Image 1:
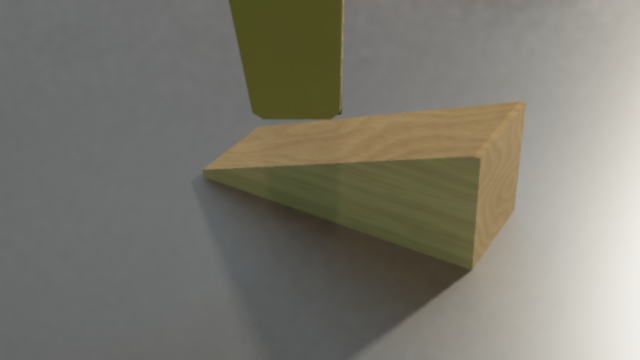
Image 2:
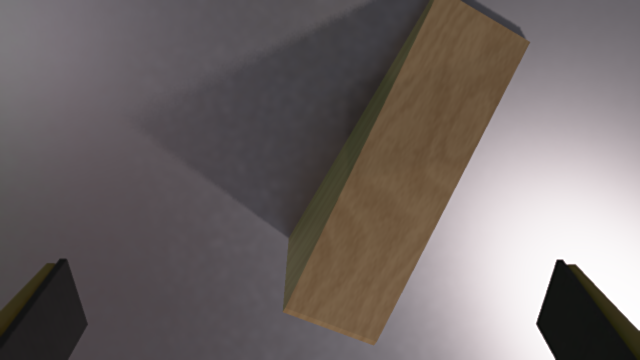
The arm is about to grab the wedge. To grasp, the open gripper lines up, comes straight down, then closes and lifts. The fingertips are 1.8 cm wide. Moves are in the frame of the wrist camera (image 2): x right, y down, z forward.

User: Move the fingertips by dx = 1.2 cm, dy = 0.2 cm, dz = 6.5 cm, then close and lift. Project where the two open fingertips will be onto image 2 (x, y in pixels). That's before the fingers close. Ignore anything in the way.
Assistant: [211, 252] and [488, 253]

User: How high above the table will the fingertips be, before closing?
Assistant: 2.0 cm

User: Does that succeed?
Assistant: Yes.
